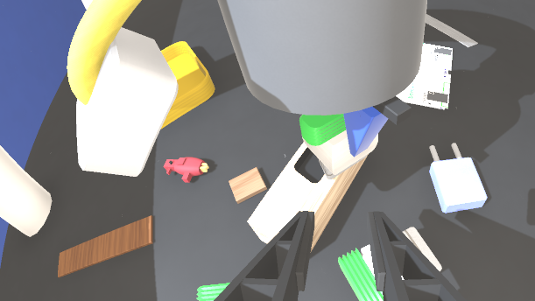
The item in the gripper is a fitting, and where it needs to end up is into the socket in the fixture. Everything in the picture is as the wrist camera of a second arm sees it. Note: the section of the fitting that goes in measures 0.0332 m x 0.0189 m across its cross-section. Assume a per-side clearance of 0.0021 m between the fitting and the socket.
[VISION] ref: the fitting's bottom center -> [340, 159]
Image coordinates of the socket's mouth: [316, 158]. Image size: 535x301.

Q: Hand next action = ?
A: Swing the fitting's top 3 degrees left and 2 degrees away from the camera, pivoting on its bottom. Turn it 25 degrees counterclockwise, as seen from its top. Move the fitting 15.9 mm left and 6.8 mm away from the camera. Then push it straight in.
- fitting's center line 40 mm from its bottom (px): [339, 117]
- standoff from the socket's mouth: 3.1 mm
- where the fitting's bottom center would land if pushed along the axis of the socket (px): [341, 162]
